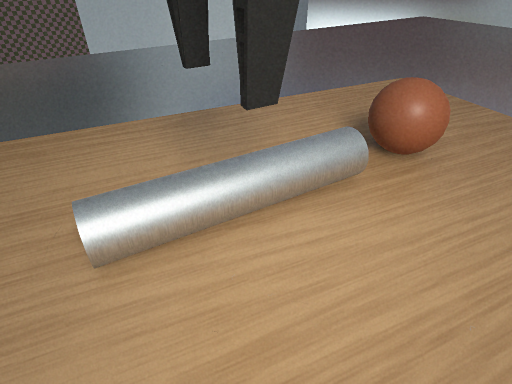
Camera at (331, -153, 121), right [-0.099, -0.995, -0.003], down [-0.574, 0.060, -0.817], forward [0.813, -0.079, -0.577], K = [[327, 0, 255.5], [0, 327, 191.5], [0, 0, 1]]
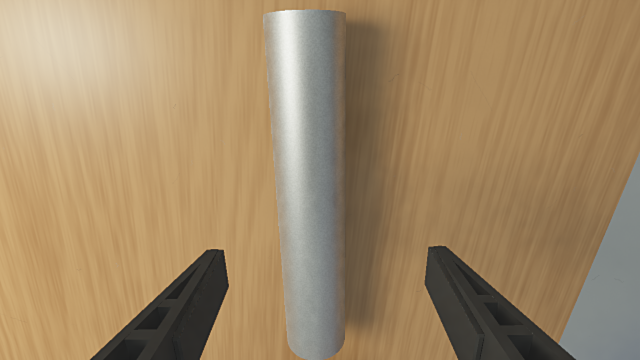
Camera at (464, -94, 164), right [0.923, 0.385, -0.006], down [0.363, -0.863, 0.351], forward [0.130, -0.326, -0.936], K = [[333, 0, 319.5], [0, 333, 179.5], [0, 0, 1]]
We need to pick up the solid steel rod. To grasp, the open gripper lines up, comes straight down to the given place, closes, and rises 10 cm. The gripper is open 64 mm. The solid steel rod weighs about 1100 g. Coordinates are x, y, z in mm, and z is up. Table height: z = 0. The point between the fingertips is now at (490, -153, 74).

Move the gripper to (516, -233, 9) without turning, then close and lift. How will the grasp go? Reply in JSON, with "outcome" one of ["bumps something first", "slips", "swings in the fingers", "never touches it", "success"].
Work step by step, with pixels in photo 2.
Open fingertips: (258, 322) and (365, 320)
Their height above the table: 9 mm
Way in: clear.
The fingers overlap it by 24 mm from their tips.
Width at the pads: 32 mm
Once gripped, the pads press on it head-on.
Weight: about 1100 g
Center of mass: (311, 204), 81 mm horizontally from the middle of where it's gripped
That's more twist than the pads can resist.
Answer: {"outcome": "swings in the fingers"}

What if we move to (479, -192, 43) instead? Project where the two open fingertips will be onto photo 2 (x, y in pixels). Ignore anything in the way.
(194, 286) and (338, 284)

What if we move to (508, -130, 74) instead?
(303, 230) and (512, 226)

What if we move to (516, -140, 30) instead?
(317, 207) and (462, 204)

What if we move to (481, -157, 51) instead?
(217, 233) and (383, 230)

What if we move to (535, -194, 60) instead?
(309, 359) and (462, 358)

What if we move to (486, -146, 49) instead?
(239, 212) and (406, 209)

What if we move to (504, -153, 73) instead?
(268, 281) and (463, 278)
